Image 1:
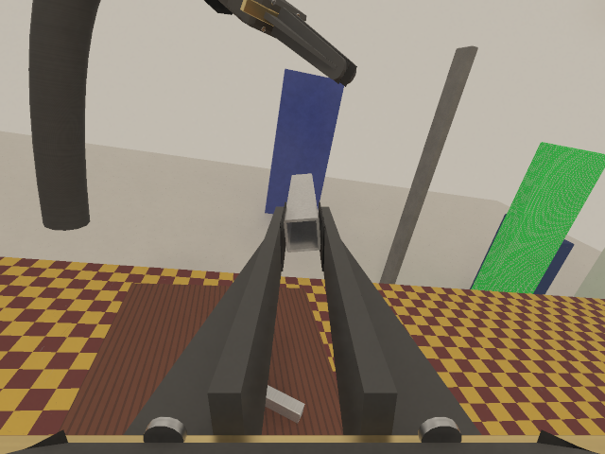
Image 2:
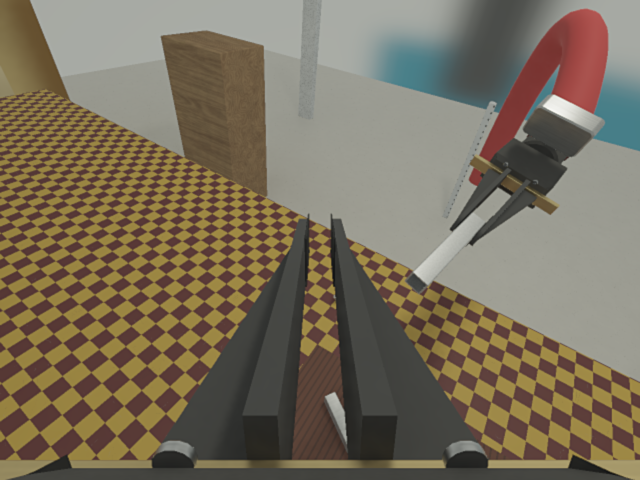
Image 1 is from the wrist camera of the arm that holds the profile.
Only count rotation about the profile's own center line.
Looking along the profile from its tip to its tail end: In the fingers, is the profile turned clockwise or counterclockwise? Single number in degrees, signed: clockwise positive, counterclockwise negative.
5
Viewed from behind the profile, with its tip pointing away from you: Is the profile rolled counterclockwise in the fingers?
yes
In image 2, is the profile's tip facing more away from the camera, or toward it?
toward
